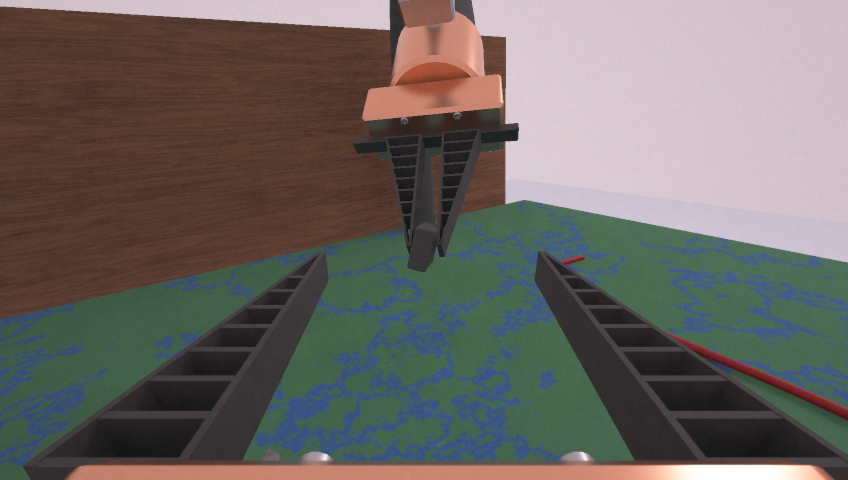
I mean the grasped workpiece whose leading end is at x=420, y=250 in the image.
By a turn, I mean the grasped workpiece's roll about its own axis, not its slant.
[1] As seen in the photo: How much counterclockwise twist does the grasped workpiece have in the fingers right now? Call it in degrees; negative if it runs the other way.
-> -16
